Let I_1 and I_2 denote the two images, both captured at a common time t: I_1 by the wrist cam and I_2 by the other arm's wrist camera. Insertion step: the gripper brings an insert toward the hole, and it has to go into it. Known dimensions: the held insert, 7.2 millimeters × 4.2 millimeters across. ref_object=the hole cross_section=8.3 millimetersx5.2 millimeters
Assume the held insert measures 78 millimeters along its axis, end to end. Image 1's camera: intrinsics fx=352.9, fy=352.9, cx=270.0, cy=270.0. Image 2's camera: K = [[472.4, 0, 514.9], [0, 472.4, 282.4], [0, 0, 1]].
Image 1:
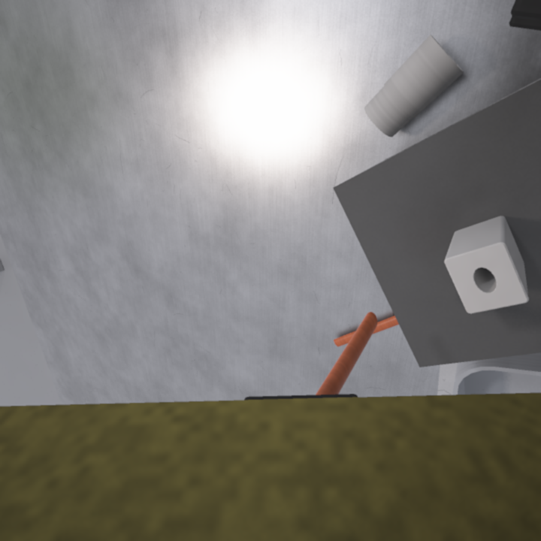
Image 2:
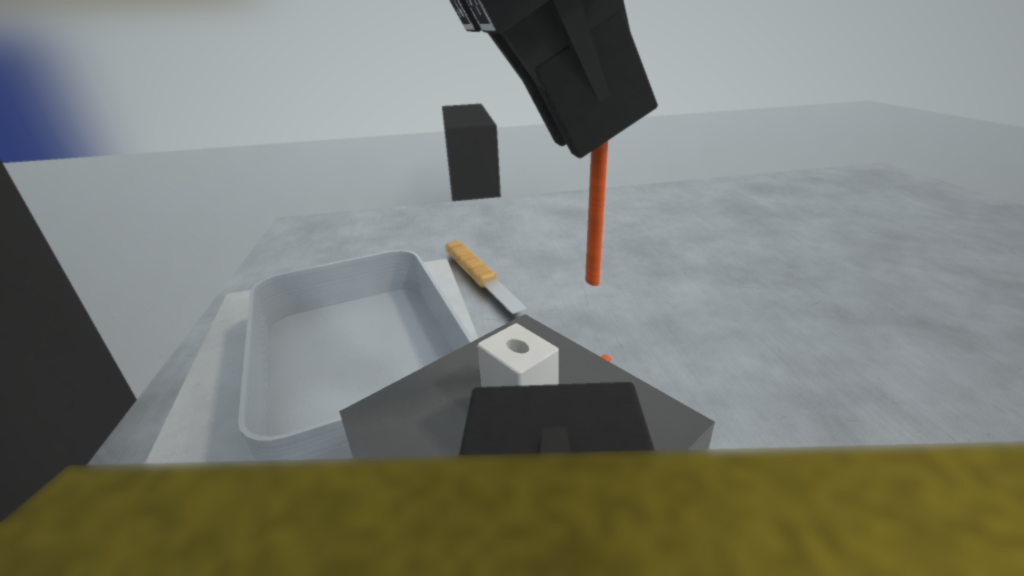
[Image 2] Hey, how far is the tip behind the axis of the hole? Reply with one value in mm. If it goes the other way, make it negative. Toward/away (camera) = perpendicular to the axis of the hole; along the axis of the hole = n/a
26.0

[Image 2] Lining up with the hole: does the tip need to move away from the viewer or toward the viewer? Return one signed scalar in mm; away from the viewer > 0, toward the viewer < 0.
-26.0

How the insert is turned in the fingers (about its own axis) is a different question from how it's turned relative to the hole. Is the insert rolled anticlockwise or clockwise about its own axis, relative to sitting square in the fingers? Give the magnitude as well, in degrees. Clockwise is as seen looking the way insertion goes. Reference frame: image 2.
0°

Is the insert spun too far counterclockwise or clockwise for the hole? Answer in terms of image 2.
Clockwise

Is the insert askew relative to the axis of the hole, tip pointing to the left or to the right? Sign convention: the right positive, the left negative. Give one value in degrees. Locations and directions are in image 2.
0

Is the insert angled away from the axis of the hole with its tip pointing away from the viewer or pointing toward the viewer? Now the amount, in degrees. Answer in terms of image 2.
2° toward

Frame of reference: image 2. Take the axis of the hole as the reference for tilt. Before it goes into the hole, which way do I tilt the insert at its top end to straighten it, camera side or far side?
Camera side

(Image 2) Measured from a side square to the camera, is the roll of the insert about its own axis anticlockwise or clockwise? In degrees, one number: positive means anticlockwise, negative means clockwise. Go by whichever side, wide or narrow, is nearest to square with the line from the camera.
24

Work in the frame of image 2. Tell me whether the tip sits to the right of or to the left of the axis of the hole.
right

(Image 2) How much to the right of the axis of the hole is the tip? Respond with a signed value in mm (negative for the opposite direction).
23.1
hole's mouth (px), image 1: [484, 280]
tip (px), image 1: [371, 321]
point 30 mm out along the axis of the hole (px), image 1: [479, 334]
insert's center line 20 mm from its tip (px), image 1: [350, 356]
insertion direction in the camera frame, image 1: [0.51, -0.38, 0.77]
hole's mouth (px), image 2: [517, 345]
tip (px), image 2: [592, 281]
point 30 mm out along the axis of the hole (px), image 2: [513, 253]
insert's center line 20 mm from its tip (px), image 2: [595, 223]
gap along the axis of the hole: 7.5 mm
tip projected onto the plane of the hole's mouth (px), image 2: [591, 300]
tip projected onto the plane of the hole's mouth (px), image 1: [377, 310]

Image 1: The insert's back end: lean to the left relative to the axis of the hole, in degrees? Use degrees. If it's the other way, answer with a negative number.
1
